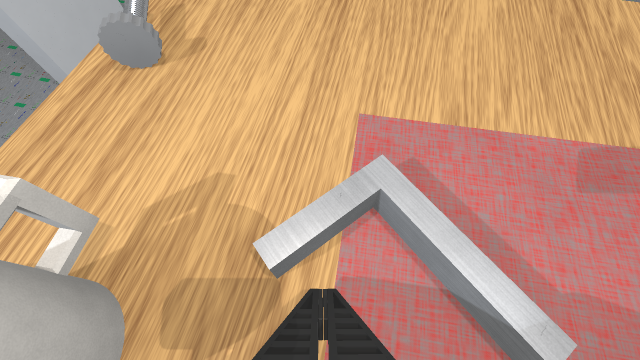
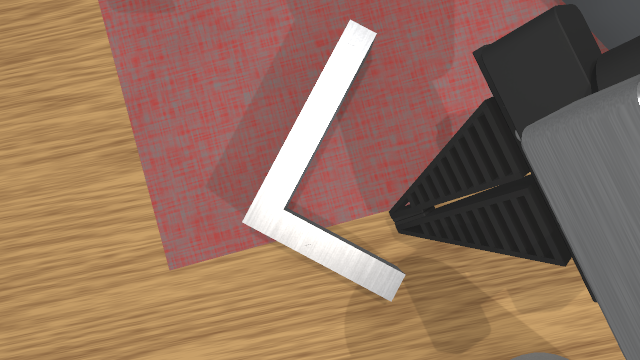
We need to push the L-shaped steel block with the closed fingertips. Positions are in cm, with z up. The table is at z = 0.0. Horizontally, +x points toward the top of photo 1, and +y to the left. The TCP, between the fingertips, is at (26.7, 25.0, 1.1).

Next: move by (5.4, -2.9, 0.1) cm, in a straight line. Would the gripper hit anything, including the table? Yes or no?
Yes

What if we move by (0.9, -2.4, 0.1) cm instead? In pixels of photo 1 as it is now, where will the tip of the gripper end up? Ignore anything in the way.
(372, 276)

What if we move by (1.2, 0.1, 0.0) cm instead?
(320, 270)

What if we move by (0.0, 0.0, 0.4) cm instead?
(322, 297)
